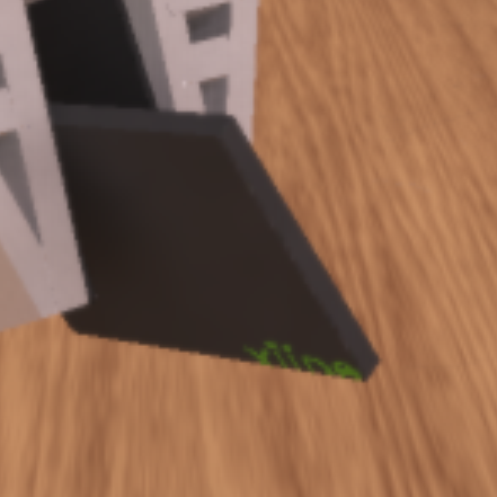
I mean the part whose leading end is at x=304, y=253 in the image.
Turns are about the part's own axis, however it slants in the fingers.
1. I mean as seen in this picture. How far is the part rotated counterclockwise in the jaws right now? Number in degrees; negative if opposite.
31

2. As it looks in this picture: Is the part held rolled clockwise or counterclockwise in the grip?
counterclockwise

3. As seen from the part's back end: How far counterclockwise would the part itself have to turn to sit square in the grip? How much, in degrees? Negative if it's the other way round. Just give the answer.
31

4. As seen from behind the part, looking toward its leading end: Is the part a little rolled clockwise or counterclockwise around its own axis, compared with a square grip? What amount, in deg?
31 deg clockwise
